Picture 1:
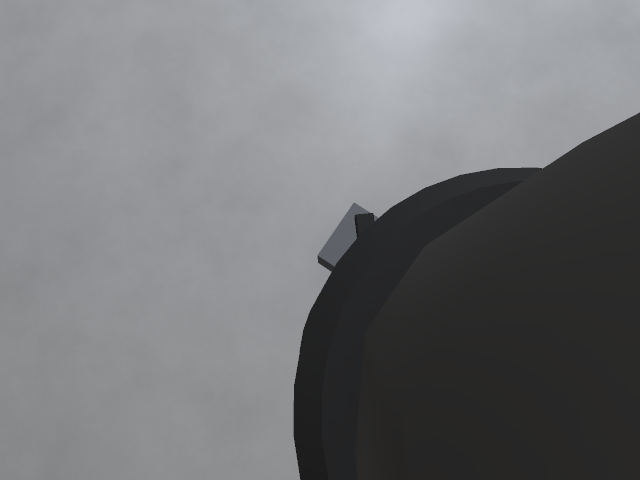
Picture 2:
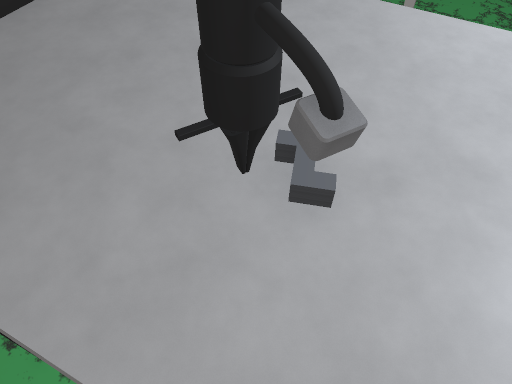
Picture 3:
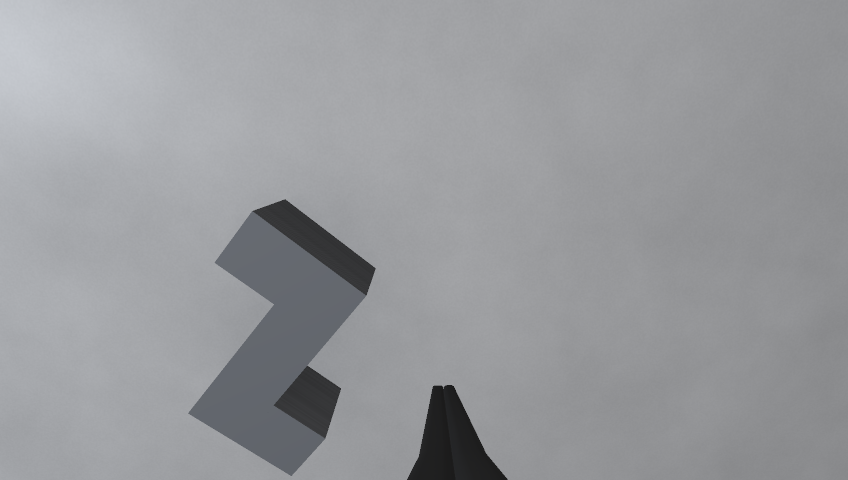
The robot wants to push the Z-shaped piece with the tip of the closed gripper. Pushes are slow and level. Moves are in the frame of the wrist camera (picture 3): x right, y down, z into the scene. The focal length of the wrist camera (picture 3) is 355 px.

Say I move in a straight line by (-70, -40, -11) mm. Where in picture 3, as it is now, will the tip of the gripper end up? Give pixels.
(238, 295)

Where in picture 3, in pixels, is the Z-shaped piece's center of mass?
(288, 335)

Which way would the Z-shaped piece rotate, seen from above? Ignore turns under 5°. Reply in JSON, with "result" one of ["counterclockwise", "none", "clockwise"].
{"result": "counterclockwise"}

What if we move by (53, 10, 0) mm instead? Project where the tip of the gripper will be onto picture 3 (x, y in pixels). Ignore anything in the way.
(585, 426)

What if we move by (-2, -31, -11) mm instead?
(440, 322)

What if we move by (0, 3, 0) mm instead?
(442, 406)

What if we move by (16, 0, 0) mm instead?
(485, 398)
